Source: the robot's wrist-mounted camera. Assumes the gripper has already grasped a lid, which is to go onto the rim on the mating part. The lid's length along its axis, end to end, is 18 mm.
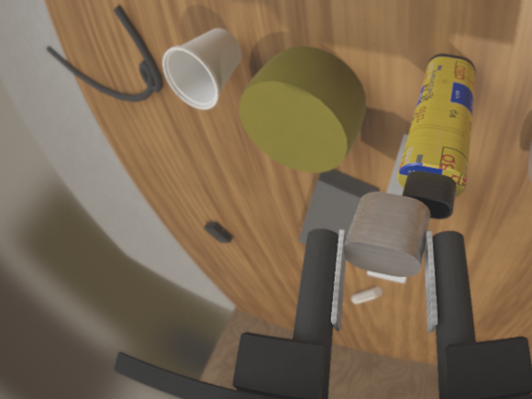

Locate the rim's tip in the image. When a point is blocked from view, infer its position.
(426, 208)
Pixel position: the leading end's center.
(394, 210)
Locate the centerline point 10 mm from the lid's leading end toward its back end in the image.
(387, 236)
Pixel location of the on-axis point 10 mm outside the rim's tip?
(420, 234)
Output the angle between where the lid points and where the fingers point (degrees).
13.4
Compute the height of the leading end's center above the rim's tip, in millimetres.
3.7
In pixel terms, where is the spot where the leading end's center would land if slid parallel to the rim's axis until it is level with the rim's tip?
(397, 200)
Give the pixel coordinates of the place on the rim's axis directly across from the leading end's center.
(424, 217)
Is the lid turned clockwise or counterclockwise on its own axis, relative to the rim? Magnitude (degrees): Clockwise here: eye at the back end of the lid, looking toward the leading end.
1.3 degrees counterclockwise
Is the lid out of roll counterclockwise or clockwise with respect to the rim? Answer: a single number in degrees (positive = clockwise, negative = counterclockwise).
-1.3
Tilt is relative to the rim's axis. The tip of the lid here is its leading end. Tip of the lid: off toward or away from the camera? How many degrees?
Away, 3.1°
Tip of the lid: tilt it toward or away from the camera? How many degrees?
Toward, 3.1°
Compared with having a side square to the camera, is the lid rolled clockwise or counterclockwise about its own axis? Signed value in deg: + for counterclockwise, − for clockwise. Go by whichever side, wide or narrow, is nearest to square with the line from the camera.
6.7
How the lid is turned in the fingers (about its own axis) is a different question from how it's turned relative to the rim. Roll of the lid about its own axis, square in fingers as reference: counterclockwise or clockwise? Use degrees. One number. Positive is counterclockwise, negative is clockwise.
-0.9
